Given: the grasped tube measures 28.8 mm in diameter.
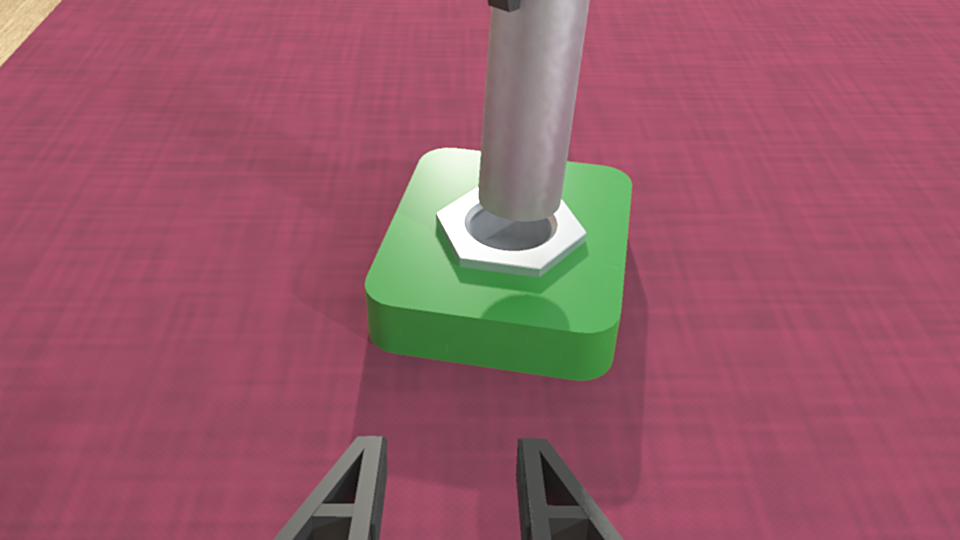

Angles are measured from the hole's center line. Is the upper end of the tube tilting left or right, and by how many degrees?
Right, 2 degrees
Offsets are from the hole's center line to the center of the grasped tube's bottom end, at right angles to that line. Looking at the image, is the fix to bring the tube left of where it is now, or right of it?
The fix is to bring it left.
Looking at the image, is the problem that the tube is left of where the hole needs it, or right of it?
It's right of it.
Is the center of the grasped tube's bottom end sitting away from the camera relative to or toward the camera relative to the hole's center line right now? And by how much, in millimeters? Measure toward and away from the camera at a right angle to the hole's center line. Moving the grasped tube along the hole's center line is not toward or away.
toward, 6.7 mm
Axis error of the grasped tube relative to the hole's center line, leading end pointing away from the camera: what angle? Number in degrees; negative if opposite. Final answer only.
-3
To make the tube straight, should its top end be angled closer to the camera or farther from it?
It should be angled closer to the camera.
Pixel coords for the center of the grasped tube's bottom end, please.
(519,198)
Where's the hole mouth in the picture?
(510,222)
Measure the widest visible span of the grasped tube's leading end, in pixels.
84 px
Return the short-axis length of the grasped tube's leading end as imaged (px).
43 px
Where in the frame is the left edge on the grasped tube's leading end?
(477,194)
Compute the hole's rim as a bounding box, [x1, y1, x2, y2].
[469, 198, 552, 247]
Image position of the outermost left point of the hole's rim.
(469,220)
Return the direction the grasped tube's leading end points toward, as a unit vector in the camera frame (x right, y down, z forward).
[-0.06, 0.81, 0.59]
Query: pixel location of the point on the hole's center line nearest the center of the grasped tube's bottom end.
(512,187)
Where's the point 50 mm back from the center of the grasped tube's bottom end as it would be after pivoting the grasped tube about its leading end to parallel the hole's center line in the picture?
(527,63)
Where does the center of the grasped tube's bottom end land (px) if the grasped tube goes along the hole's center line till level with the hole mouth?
(517,233)
